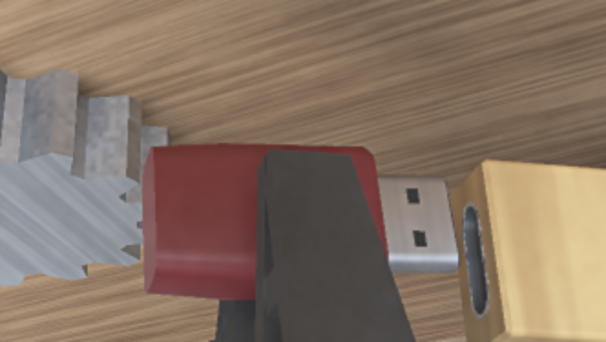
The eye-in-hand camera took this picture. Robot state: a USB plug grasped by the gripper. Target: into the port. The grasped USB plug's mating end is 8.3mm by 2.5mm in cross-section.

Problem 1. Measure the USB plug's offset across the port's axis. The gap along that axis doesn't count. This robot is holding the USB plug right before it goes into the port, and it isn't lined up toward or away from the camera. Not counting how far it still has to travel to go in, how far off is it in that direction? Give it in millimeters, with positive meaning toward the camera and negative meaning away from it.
+1.0 mm
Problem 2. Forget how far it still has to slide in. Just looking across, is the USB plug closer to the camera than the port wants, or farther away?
closer
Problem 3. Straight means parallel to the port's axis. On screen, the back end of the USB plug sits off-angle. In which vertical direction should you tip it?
Up
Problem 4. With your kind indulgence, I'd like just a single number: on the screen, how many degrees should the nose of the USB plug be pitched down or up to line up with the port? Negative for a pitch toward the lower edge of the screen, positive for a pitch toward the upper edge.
-2.9°
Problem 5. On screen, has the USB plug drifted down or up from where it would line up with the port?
Up
